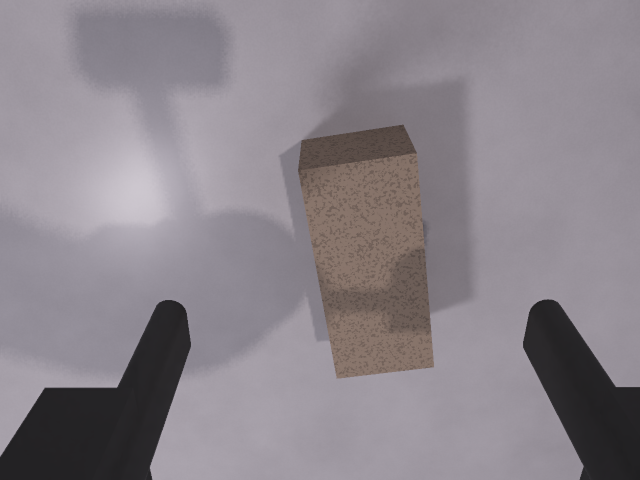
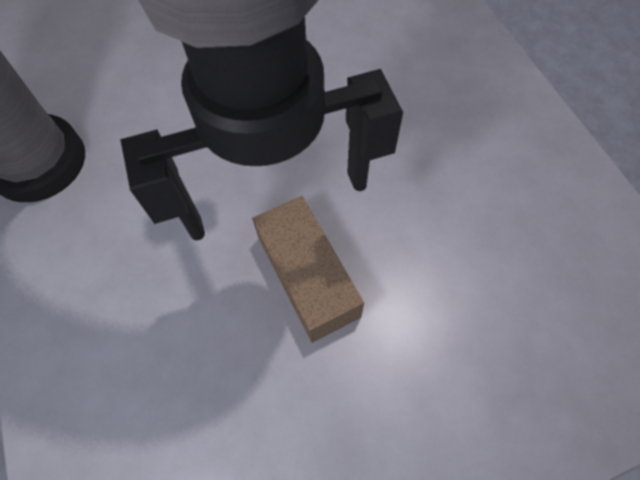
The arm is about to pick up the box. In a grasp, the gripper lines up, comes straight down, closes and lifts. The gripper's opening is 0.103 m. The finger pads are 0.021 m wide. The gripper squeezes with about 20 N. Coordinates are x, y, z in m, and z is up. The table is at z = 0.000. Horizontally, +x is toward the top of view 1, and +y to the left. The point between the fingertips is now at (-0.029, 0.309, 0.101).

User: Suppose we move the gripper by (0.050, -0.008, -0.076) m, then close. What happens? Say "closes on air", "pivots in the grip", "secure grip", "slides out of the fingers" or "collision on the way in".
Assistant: closes on air

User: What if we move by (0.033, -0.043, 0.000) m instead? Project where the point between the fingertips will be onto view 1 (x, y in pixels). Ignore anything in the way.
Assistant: (515, 230)

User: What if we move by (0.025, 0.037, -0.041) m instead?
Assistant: (247, 199)

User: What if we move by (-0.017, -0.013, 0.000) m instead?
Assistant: (396, 370)

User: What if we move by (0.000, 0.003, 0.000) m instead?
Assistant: (346, 327)

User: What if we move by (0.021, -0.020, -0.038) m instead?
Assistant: (410, 215)

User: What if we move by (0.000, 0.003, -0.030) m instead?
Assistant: (342, 277)

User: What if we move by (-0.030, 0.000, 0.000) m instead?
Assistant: (354, 400)
